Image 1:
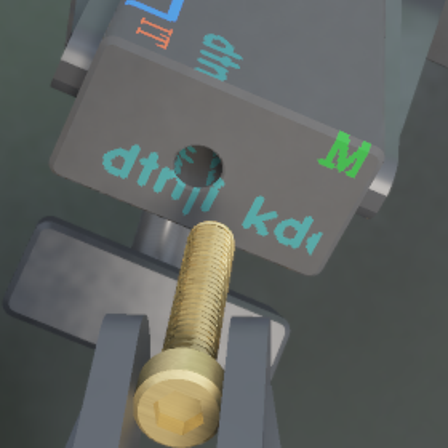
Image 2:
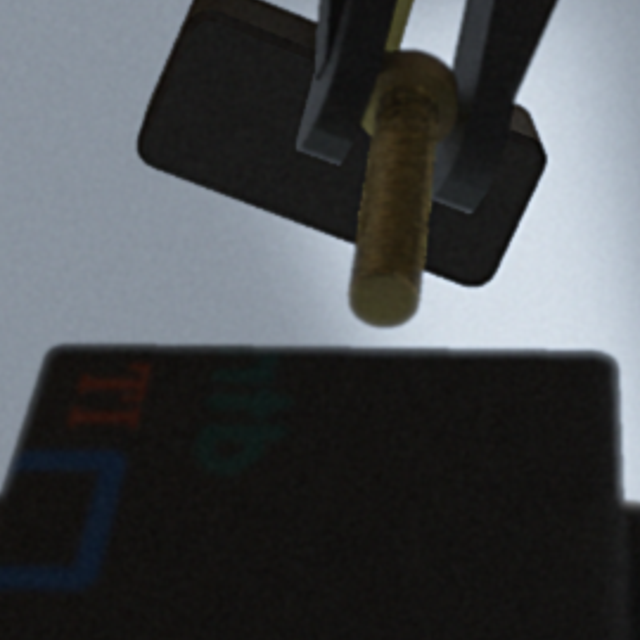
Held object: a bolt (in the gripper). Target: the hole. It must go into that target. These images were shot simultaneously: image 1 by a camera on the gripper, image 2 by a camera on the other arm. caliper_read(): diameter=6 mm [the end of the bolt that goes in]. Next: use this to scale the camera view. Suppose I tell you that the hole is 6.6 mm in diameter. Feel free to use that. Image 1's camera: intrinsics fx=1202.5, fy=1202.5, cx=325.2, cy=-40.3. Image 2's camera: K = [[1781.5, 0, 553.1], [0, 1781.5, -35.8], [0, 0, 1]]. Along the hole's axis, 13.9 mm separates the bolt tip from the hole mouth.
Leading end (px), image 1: (211, 240)
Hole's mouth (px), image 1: (197, 168)
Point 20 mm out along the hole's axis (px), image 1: (173, 262)
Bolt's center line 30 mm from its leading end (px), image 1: (180, 402)
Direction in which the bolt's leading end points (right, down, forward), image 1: [0.01, -0.32, 0.95]
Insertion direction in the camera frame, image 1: [0.05, -0.39, 0.92]
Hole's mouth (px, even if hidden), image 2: (314, 435)
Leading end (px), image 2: (383, 302)
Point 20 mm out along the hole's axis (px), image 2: (342, 245)
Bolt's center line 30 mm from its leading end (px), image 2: (409, 95)
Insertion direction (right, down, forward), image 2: [0.00, 0.57, -0.82]
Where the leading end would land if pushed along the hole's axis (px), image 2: (368, 439)
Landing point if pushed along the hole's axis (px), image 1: (225, 177)

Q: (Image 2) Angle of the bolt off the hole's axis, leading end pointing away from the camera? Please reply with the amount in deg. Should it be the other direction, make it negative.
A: -5

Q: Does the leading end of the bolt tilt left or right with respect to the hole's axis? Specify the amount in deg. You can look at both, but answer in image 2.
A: Left, 1°

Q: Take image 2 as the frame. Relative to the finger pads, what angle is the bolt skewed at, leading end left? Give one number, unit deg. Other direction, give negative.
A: 0
